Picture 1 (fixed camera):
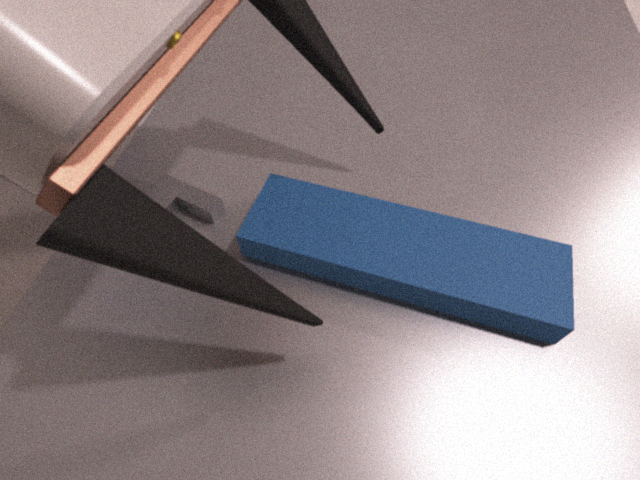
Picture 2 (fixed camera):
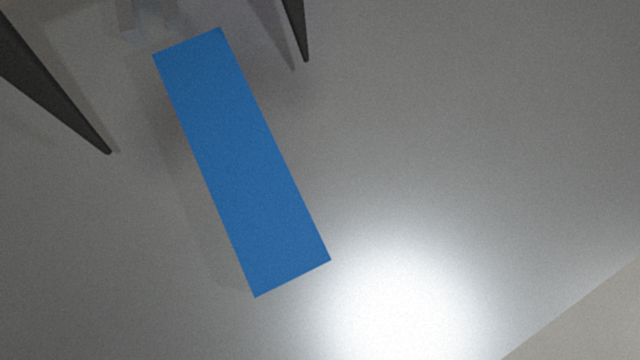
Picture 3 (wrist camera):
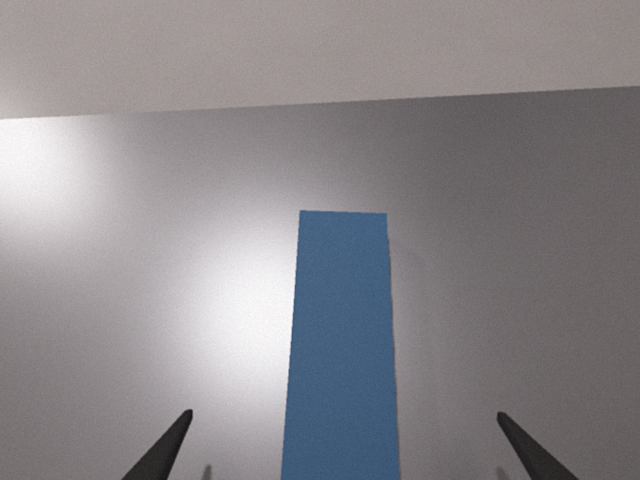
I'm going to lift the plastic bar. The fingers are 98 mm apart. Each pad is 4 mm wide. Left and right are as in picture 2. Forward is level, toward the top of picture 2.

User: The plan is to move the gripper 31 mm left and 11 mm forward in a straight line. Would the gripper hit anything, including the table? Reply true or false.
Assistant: false
